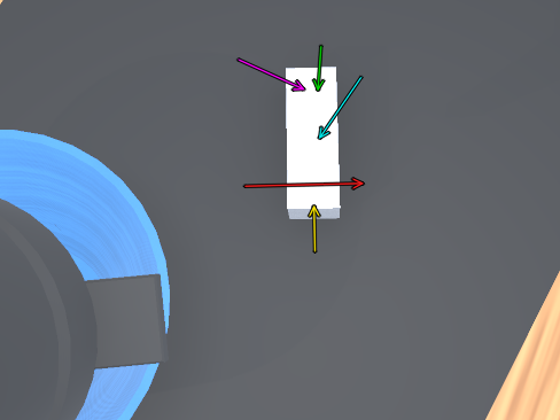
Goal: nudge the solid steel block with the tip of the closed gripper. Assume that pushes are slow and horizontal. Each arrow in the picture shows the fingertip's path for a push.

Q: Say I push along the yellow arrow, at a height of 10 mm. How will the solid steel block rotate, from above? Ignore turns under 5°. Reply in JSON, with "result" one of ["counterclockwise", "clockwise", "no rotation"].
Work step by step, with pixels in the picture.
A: The push goes from (315, 251) to (314, 206).
In the picture, it goes mostly up.
The center of mass is at (312, 143).
The push's line passes through the center of mass.
Pushing up, through the center of mass, slides it with almost no turn.
Answer: {"result": "no rotation"}
